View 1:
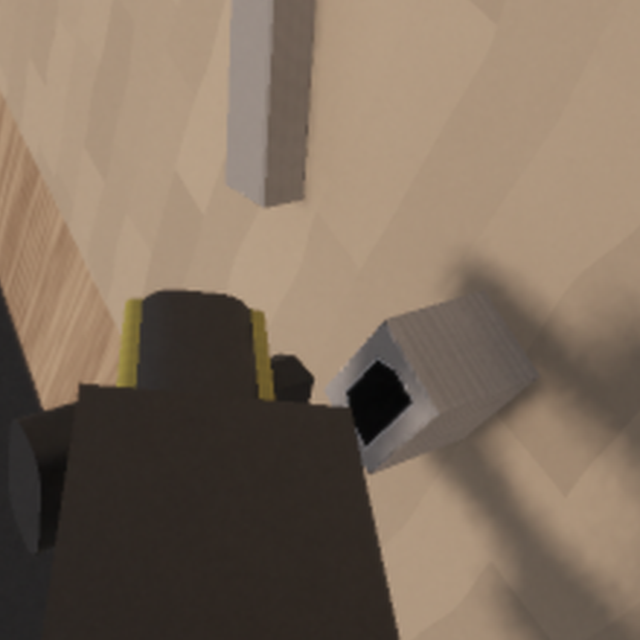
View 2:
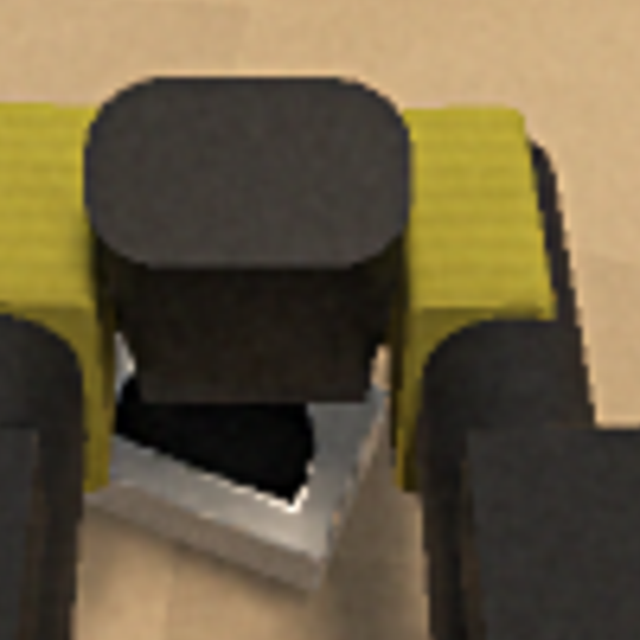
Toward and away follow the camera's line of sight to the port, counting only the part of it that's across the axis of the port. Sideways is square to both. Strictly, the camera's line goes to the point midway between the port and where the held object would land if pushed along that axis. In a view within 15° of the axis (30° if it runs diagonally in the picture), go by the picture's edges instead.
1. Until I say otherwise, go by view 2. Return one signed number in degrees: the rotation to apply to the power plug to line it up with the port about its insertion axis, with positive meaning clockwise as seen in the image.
21.9
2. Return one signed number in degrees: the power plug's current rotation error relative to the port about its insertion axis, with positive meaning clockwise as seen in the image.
-21.9
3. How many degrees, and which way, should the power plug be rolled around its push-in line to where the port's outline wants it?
21.9° clockwise.
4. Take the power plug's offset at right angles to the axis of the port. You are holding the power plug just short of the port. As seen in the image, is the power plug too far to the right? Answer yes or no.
Yes
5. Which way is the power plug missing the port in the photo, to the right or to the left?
It's missing it to the right.
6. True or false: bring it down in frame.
True
